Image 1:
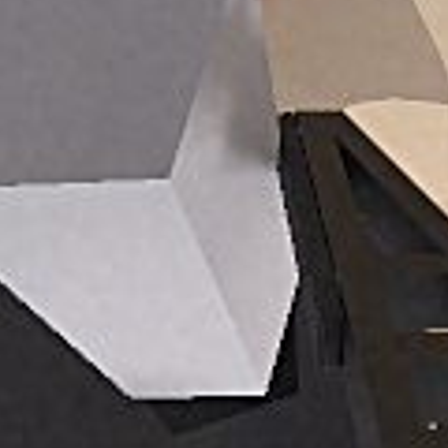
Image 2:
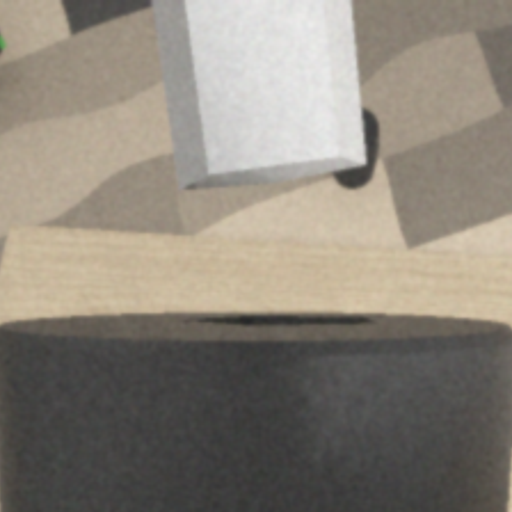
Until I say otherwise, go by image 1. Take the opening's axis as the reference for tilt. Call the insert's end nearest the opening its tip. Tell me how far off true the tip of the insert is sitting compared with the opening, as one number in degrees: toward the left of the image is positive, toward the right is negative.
-7.4°
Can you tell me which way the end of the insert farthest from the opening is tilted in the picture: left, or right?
Left
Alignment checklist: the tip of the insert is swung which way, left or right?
right
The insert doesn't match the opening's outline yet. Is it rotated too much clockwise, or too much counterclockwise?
It's rotated too much clockwise.
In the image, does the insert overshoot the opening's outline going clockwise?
Yes.
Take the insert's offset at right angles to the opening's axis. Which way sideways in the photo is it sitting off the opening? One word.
left
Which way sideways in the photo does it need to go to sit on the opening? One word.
right
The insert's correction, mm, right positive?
1.9 mm
